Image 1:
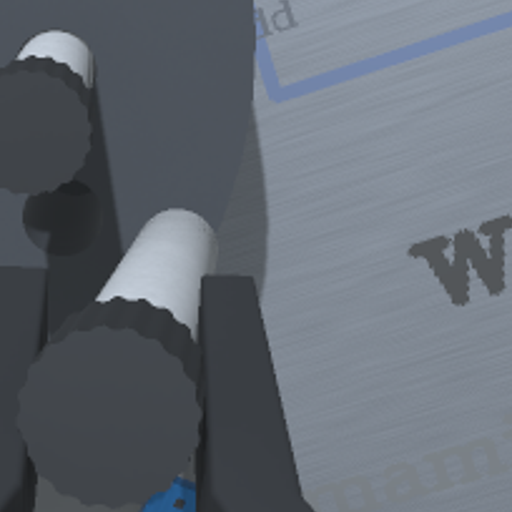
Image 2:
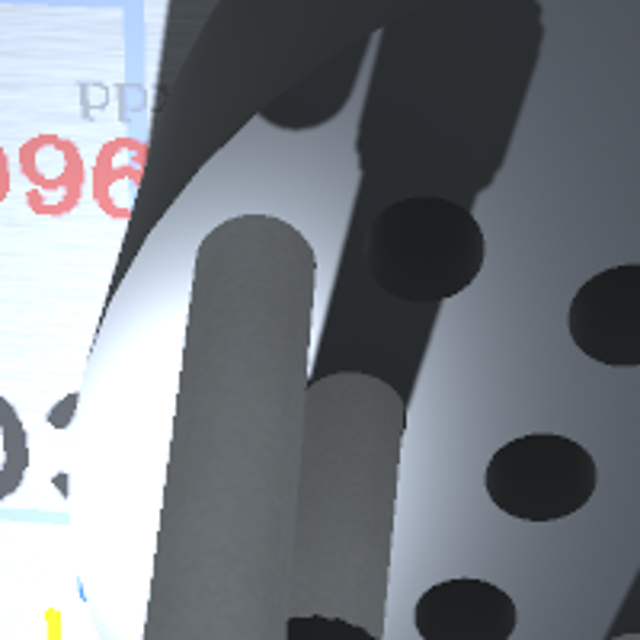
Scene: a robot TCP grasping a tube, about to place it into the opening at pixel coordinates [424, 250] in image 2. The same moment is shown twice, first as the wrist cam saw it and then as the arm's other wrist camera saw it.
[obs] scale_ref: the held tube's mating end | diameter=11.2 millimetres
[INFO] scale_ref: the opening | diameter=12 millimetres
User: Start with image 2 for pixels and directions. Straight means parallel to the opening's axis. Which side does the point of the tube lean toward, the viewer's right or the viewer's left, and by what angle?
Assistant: The viewer's left, 3°

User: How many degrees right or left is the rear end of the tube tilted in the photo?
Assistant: 3° right.

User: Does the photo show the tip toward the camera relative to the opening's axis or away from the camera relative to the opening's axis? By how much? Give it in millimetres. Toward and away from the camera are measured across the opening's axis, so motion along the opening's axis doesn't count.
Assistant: Toward, 5 mm

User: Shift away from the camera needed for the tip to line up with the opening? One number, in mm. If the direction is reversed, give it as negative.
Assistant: 5

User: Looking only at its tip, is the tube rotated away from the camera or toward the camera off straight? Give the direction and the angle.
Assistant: Toward the camera, 8°

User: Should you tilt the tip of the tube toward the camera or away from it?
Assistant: away
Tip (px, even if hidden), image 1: (177, 248)
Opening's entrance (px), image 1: (62, 217)
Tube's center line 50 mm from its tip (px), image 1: (151, 311)
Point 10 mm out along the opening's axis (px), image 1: (59, 233)
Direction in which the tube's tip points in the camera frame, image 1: [0.12, -0.11, 0.99]
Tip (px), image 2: (256, 258)
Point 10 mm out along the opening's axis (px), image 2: (419, 306)
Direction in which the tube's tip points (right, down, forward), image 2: [0.11, -0.80, 0.59]
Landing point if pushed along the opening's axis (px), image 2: (271, 183)
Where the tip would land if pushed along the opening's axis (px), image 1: (175, 225)
